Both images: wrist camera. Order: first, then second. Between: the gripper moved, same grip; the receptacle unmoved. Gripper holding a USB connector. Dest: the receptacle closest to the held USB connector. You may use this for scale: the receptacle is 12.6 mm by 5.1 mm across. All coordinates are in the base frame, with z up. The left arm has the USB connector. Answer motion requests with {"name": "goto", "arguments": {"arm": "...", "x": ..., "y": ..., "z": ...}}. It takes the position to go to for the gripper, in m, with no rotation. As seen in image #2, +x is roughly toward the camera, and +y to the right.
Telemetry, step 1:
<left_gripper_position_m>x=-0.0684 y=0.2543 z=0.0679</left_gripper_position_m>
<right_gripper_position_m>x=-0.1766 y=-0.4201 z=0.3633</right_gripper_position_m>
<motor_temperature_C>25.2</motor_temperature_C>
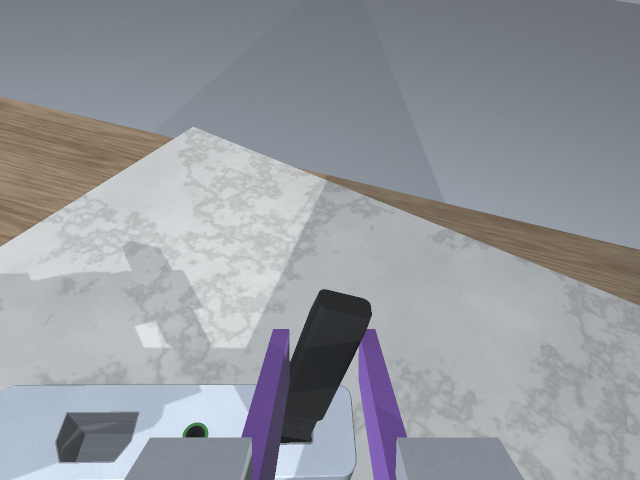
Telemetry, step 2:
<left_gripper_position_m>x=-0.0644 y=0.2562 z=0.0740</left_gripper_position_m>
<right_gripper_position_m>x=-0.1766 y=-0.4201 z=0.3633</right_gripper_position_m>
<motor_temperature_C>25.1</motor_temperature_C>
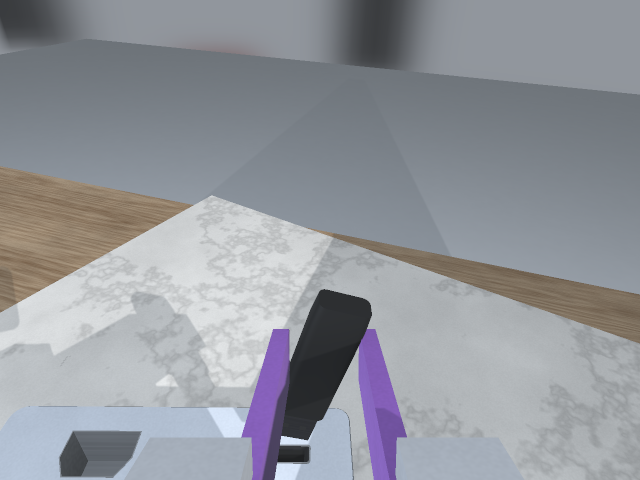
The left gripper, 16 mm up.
{"name": "goto", "arguments": {"arm": "left", "x": -0.0644, "y": 0.2562, "z": 0.0900}}
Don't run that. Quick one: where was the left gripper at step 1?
x=-0.0684 y=0.2543 z=0.0679
